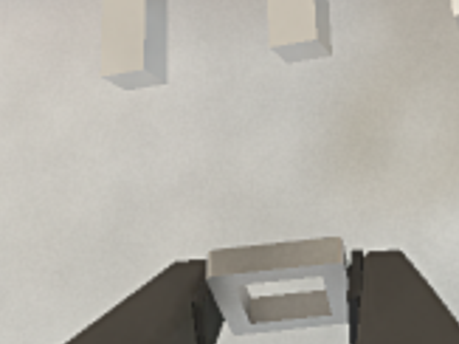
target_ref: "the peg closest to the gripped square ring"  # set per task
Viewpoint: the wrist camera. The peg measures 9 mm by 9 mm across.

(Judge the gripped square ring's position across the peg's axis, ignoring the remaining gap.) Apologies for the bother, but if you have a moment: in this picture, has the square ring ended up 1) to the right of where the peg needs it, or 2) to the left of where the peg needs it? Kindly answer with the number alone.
2
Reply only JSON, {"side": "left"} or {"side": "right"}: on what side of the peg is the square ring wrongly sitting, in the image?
{"side": "left"}
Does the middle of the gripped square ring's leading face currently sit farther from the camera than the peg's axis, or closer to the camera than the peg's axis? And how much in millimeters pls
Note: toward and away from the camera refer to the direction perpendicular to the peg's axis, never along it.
Farther, 5.4 mm
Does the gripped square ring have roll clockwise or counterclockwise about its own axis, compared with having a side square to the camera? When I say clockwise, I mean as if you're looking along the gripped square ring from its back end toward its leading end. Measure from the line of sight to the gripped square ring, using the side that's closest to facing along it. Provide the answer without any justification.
Counterclockwise
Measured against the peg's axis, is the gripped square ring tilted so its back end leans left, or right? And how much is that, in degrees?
Left, 1°
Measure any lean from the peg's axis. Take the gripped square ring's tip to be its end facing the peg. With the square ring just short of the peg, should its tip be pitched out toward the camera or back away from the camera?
Out toward the camera
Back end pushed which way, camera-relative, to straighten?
Away from the camera.
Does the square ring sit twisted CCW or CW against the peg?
It sits twisted 13° CW.
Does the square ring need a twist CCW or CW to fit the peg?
It needs a 13° twist CCW.
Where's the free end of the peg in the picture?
x=301, y=51
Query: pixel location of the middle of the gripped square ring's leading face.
x=284, y=274
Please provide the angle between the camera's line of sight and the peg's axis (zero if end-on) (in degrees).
68°
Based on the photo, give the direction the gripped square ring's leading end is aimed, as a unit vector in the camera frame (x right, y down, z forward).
[-0.10, -0.77, 0.64]
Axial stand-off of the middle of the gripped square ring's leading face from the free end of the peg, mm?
39.6 mm
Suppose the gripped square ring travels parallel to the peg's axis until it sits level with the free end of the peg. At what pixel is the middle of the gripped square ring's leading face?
x=276, y=63
